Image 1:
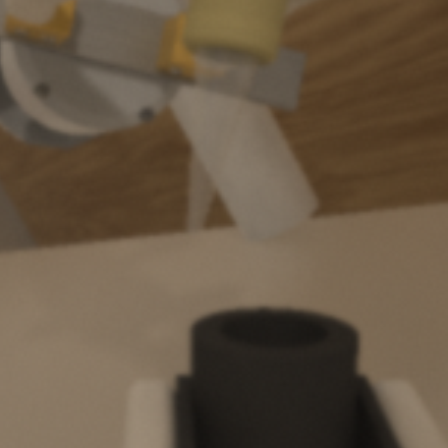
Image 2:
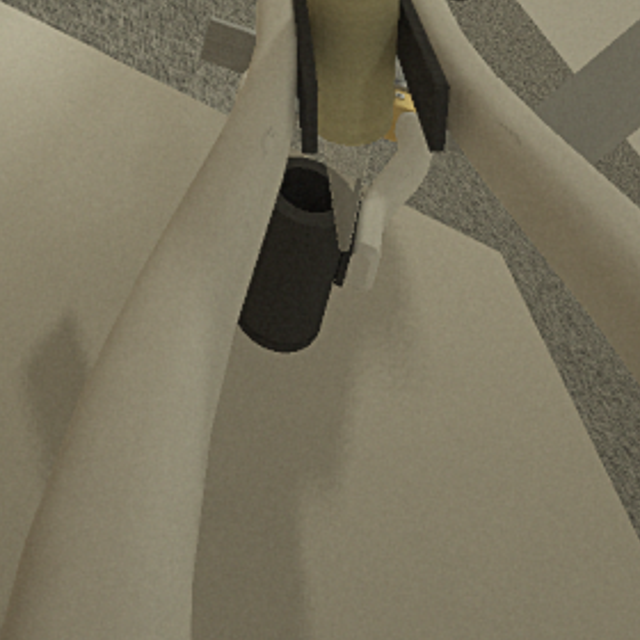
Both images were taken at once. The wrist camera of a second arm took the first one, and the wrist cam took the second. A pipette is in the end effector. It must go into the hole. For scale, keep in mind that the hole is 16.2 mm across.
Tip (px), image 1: (193, 234)
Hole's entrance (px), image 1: (273, 330)
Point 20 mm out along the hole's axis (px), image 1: (276, 198)
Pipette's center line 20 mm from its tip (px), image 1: (214, 125)
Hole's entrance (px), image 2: (307, 189)
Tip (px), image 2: (343, 247)
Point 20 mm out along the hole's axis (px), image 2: (325, 121)
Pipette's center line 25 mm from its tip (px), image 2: (347, 150)
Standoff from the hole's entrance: 9.5 mm
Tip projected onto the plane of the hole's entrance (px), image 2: (333, 284)
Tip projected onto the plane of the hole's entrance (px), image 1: (192, 286)
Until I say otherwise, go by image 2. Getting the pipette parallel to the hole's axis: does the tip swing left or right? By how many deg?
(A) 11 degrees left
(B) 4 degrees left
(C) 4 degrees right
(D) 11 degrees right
A
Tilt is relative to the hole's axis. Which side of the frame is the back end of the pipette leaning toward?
Left
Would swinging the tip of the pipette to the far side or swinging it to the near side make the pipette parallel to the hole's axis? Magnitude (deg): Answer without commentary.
9 degrees to the near side
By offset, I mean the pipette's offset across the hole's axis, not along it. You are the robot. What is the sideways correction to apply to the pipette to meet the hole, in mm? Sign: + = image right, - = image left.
-11.5 mm
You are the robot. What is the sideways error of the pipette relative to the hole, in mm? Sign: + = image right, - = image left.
+11.5 mm
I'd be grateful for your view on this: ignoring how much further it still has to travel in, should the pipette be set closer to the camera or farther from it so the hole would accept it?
farther
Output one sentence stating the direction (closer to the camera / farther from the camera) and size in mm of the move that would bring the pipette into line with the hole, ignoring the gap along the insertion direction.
Move it 25.9 mm farther from the camera.
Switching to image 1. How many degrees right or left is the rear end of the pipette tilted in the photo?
10° right.
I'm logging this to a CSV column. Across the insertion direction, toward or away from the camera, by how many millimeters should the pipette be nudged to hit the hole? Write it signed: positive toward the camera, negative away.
25.0
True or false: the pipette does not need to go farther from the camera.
True
